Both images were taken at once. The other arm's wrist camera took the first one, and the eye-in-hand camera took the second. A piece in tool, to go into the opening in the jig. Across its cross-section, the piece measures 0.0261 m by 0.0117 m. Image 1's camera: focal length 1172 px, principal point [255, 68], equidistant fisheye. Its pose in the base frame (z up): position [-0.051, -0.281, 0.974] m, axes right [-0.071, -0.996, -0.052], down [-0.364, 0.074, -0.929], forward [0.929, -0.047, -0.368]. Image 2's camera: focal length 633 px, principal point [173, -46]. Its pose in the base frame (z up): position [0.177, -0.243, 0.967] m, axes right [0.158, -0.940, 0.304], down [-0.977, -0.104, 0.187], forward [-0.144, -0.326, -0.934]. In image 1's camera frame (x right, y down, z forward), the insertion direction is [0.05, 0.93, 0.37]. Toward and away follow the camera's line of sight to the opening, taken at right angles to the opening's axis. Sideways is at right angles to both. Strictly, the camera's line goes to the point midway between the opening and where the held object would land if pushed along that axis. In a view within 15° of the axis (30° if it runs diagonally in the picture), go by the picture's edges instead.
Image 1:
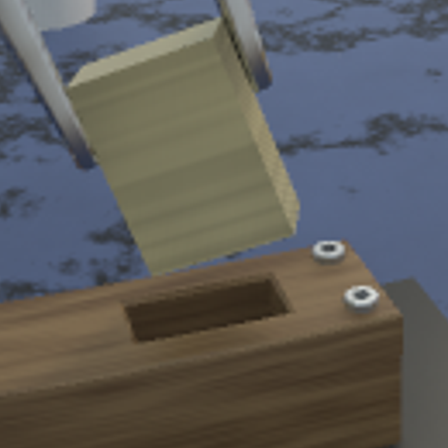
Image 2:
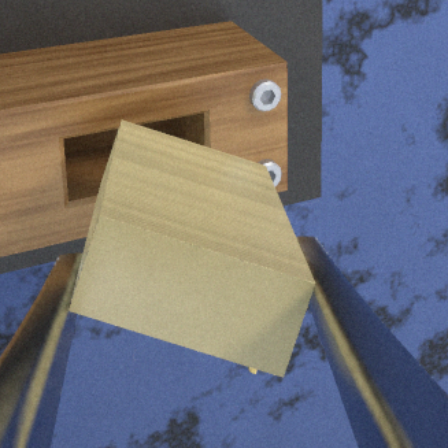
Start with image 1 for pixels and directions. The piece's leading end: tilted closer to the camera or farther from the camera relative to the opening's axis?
Closer
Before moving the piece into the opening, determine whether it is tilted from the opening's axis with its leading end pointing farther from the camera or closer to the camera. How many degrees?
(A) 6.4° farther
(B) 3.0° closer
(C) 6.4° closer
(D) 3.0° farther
C
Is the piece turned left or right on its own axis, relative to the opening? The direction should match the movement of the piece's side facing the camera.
Left
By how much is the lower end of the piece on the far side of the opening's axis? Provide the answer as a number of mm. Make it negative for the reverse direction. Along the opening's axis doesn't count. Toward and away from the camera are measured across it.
2.9
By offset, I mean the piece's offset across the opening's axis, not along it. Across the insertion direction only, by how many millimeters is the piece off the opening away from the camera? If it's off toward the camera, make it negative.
+2.9 mm
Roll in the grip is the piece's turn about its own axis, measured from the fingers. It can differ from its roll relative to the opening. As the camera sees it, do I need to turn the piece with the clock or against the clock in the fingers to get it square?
against
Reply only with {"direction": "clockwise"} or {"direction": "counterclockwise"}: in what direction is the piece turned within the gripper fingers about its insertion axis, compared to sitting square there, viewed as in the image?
{"direction": "clockwise"}
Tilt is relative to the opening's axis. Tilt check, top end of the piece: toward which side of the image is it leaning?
Left
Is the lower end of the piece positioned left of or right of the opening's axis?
Right
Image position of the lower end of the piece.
[226, 241]
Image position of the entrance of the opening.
[205, 307]
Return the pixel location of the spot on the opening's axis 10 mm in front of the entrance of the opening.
[201, 258]
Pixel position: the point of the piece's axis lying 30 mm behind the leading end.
[159, 86]
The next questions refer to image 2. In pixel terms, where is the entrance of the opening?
[138, 158]
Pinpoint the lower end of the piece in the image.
[183, 174]
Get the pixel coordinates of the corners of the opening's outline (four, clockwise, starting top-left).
[63, 141], [205, 114], [207, 174], [69, 204]
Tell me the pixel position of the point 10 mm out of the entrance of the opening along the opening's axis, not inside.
[153, 186]
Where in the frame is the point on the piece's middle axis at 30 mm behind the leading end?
[190, 268]
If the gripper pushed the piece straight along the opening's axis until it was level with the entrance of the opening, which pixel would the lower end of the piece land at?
[164, 144]
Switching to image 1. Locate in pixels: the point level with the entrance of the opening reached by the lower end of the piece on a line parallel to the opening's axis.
[230, 296]
